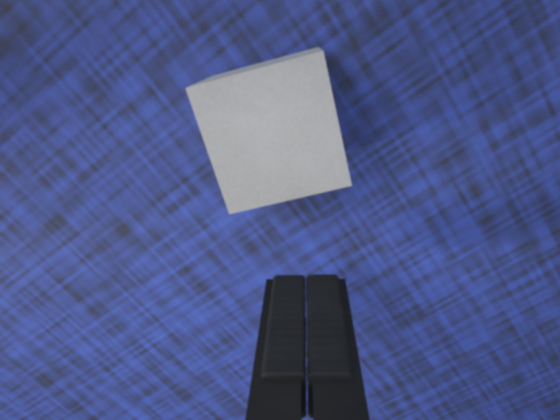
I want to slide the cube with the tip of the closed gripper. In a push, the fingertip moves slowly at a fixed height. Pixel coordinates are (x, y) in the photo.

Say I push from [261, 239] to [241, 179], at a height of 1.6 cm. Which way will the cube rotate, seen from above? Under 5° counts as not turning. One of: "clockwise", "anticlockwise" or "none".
clockwise
